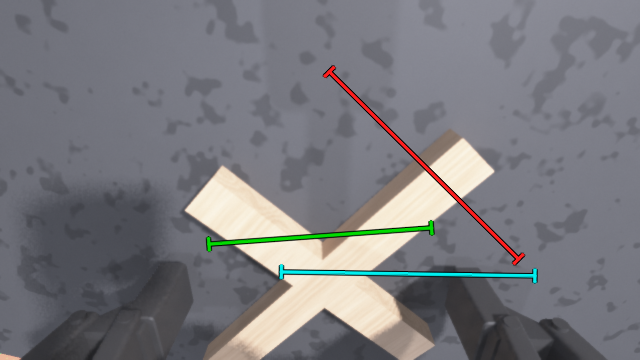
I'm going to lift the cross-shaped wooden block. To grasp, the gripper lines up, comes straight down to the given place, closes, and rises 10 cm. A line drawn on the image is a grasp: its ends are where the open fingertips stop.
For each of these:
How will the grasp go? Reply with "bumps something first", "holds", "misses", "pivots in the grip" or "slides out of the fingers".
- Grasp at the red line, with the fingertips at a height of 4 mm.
holds
